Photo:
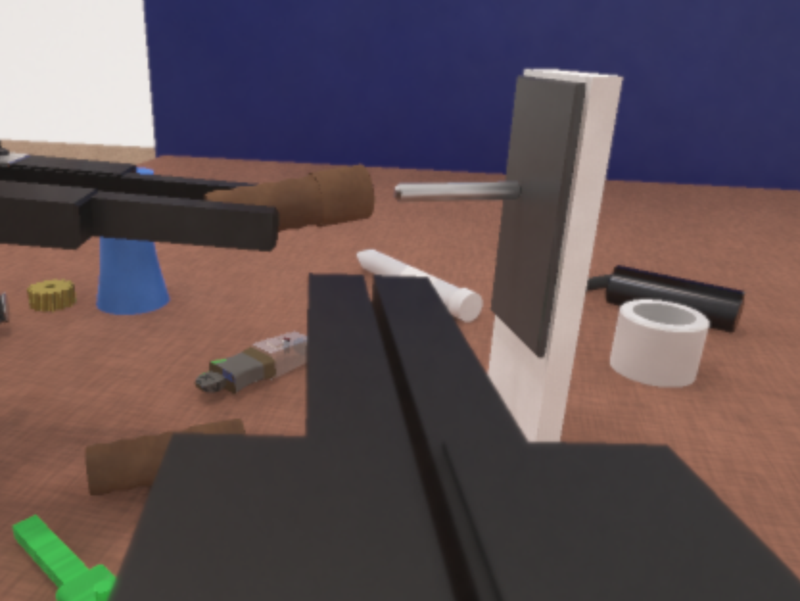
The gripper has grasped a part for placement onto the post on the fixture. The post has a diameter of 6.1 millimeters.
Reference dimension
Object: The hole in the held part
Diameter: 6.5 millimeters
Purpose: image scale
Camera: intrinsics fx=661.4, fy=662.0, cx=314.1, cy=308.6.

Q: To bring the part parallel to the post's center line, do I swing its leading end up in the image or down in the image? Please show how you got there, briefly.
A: Leading end at (364, 191)
20 mm back along its center line: (306, 201)
If it were straight, that would be at (303, 192)
The difference has a component of 9.0 px down in the image
At about 3.18 px/mm, that's 9.0 / 3.18 = 2.8 mm
Its back end leans asin(2.8 / 20) = 8° that way, so its leading end points up in the image
So: down

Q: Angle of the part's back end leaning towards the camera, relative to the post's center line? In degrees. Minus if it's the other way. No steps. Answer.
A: 9

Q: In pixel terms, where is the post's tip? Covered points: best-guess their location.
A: (394, 193)

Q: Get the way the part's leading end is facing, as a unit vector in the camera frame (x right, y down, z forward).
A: [0.95, -0.21, 0.25]

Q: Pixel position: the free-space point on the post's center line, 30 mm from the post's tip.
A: (304, 195)

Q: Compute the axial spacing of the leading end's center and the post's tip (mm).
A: 10.5

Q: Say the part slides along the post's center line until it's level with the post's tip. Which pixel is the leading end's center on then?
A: (396, 190)
